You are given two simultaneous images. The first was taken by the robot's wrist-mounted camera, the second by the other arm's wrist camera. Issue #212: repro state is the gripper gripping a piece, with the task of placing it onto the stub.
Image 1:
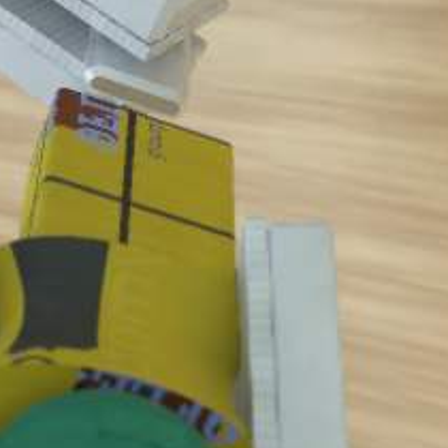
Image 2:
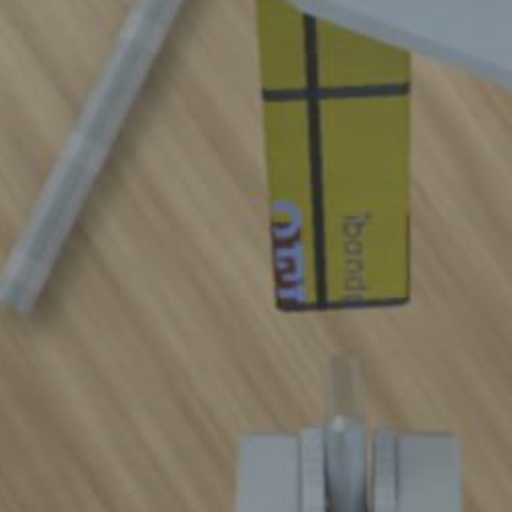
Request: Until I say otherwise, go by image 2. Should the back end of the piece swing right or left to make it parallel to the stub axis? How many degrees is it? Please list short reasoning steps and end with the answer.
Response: Leading end at (336, 254)
10 mm back along its center line: (332, 118)
If it were straight, that would be at (331, 118)
The difference has a component of 0.5 px right
At about 14.94 px/mm, that's 0.5 / 14.94 = 0.0 mm
Its back end leans asin(0.0 / 10) = 0° that way
Answer: 0°

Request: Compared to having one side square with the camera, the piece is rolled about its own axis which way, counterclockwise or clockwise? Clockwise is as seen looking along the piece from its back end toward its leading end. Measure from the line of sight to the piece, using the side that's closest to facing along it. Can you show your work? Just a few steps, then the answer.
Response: Across its leading end, its midline runs from (273, 257) to (400, 250)
Square to the camera, that would run from (273, 256) to (400, 251)
So it's rolled about 2° counterclockwise
Answer: counterclockwise

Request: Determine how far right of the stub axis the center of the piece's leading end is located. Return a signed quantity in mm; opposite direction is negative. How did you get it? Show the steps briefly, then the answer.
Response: Leading end at (336, 254), stub at (342, 384)
Gap along the axis ≈ 10.9 mm
Pushed straight on, it lands at (341, 384)
Its miss has a component of 0.5 px left
Scale that way ≈ 13.12 px/mm
Offset = 0.5 / 13.12 = 0.0 mm
Answer: 0.0

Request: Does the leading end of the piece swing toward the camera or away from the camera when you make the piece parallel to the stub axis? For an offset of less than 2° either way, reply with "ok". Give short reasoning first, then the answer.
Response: If it were straight, the piece would be seen about 62° from end-on
It's seen about 63° from end-on
Its back end leans 63 - 62 = 1° away from the camera, so its leading end points toward the camera
Answer: ok

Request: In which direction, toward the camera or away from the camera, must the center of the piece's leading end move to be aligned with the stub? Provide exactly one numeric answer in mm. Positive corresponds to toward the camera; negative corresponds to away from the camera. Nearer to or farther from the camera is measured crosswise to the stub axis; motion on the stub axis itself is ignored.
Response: 0.0

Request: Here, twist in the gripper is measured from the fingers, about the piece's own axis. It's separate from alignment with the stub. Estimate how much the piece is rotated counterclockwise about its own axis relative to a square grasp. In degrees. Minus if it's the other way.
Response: -19
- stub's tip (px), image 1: (135, 96)
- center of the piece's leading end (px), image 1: (131, 155)
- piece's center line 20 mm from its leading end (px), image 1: (121, 287)
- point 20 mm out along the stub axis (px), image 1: (126, 211)
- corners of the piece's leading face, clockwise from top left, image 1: (59, 83), (235, 143), (198, 222), (28, 167)
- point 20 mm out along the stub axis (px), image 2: (332, 132)
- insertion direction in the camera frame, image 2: [0.03, 0.77, 0.64]
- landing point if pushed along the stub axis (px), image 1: (135, 95)
